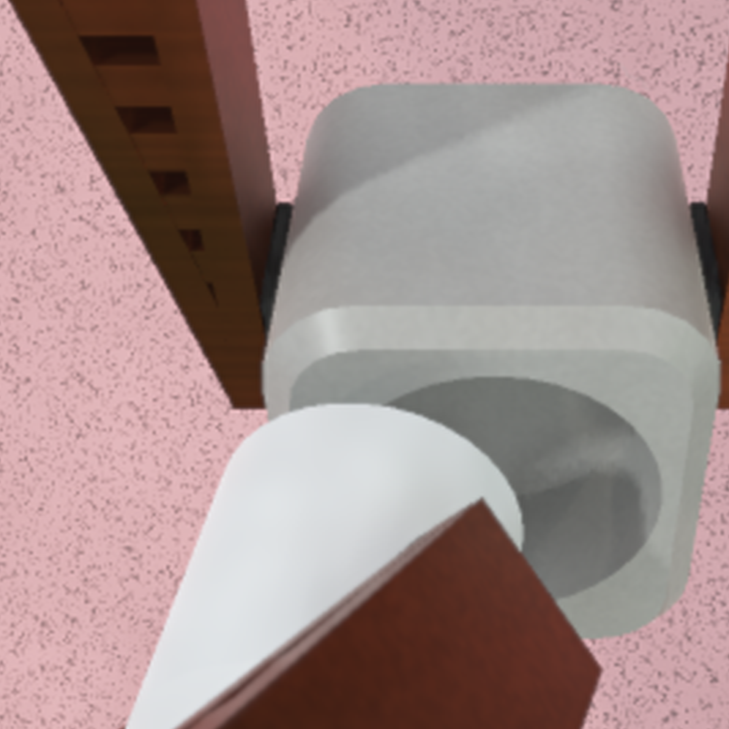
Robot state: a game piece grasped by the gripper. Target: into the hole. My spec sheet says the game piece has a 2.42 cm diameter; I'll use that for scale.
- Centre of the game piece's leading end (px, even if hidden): (372, 518)
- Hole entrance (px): (494, 502)
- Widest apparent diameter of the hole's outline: 336 px
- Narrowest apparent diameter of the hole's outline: 231 px
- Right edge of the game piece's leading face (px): (516, 535)
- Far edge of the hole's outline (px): (485, 608)
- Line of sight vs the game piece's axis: 45 deg
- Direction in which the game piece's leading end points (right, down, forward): [0.10, -0.65, 0.75]
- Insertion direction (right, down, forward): [0.00, -0.70, 0.71]
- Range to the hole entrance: 11.1 cm
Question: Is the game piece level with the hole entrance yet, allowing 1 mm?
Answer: No
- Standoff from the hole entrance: 5.8 mm
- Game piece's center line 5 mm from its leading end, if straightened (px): (367, 566)
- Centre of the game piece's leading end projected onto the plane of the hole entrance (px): (376, 467)
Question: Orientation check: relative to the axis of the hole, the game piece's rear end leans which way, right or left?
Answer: Left
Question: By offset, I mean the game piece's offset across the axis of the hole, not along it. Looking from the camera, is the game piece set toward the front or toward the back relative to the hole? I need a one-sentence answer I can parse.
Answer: It is set toward the front.
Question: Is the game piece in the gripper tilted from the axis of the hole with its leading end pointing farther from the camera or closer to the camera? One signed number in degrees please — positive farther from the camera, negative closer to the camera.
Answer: 3
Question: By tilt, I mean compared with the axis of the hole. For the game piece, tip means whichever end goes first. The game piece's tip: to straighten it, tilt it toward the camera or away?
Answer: Toward, by 3°.
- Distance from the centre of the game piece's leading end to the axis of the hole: 10.6 mm
